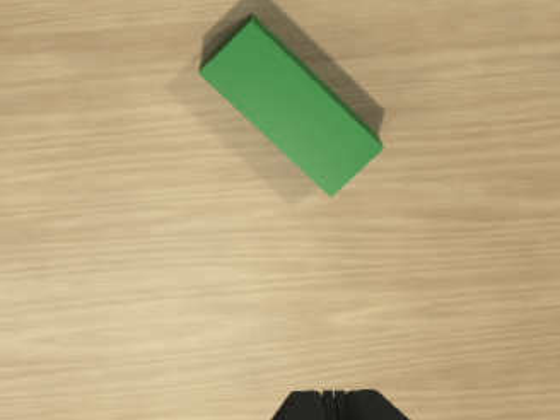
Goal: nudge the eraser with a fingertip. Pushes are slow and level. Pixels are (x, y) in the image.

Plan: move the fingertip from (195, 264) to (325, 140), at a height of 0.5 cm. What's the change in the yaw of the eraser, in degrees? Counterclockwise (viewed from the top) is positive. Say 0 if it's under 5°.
28
